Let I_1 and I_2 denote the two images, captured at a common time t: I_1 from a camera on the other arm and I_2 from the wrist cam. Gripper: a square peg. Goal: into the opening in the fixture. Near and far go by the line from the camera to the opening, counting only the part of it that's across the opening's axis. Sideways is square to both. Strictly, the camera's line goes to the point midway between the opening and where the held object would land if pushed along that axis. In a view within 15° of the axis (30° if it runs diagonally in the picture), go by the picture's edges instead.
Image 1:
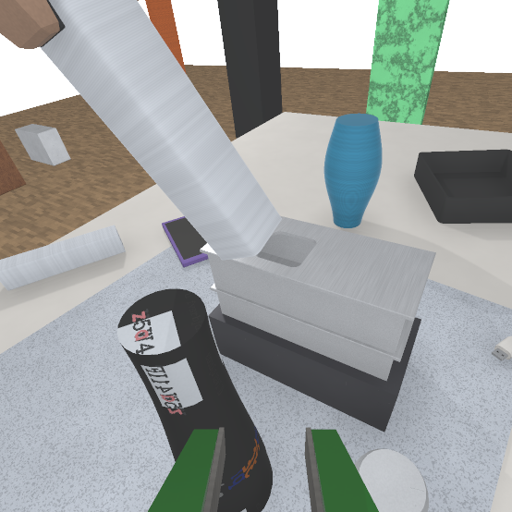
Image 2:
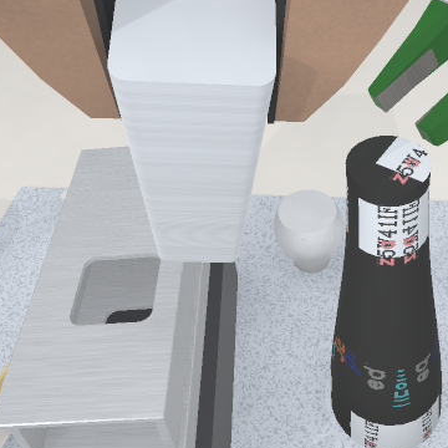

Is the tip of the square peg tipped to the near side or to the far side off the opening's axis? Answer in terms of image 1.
near side
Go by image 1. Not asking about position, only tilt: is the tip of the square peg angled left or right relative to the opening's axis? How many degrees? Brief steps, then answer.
Tip at [251, 238]
50 mm back along its center line: [177, 141]
If it were straight, that would be at [235, 122]
The difference has a component of 63.0 px left
At about 2.72 px/mm, that's 63.0 / 2.72 = 23.2 mm
Its back end leans asin(23.2 / 50) = 28° that way, so its tip points right
=> right, 28 deg
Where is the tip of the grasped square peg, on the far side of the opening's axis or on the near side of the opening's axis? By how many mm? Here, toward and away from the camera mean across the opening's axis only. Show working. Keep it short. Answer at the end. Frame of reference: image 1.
Image 1: tip at [251, 238], opening at [286, 247]
Image 2: tip at [200, 222], opening at [116, 287]
Let g be the gap along the axis, d the offset away from image 1's camera, and s the offset to the right in image 1
s ≈ -17.5 mm
In image 1 it looks 5.0 mm out along the axis: 0.81 g + 0.59 d + 0.03 s = 5.0
In image 2 it looks 31.3 mm across the axis (right is positive): -0.99 d - 0.1 s = 31.3
Solving: g = 28.6 mm, d = -29.8 mm
=> near side, 29.8 mm
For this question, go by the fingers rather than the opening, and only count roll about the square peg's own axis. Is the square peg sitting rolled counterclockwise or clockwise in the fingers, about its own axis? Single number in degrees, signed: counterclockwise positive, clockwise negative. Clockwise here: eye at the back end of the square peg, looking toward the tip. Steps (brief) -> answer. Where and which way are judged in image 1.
Across its tip, its midline runs from [237, 258] to [263, 221]
Square in the fingers, that would run from [237, 258] to [263, 221]
So it's rolled about 0°
=> 0
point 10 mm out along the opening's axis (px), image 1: [285, 233]
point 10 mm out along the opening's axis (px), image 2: [109, 269]
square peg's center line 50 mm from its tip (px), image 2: [199, 168]
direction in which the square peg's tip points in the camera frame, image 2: [-0.08, 0.45, 0.89]
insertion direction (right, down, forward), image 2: [0.11, 0.79, 0.60]
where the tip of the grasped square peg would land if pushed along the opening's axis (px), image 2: [213, 278]
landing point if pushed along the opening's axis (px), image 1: [257, 284]
